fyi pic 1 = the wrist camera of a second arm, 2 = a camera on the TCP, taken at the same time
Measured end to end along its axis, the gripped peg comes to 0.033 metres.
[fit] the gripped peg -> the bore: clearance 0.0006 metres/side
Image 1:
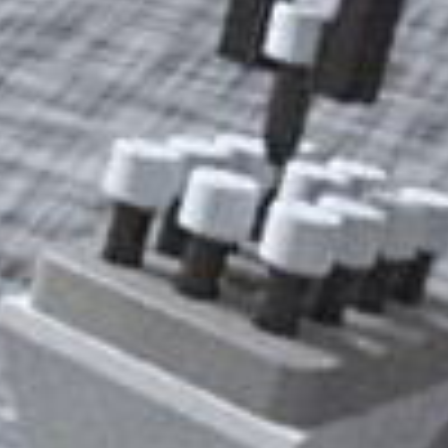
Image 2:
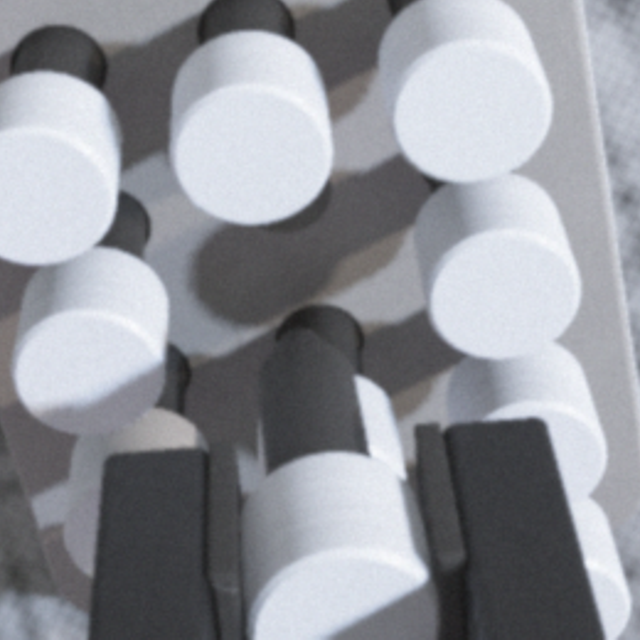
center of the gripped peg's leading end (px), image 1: (275, 165)
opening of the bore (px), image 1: (245, 285)
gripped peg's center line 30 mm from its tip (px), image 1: (306, 24)
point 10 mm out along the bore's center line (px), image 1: (257, 240)
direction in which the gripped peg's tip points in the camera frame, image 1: [-0.20, 0.92, 0.33]
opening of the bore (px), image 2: (284, 193)
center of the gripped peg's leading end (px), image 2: (299, 346)
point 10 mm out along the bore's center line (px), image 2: (288, 246)
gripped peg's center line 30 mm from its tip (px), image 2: (340, 597)
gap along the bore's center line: 26.7 mm
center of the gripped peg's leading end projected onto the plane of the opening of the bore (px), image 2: (287, 188)
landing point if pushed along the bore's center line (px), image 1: (242, 284)
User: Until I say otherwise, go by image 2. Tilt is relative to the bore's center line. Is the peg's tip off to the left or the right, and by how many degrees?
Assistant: The left, 3.2°
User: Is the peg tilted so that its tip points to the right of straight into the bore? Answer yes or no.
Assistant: no
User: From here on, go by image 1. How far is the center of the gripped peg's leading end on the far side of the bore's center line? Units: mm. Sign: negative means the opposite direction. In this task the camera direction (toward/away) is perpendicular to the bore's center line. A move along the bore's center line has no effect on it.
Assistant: -0.2
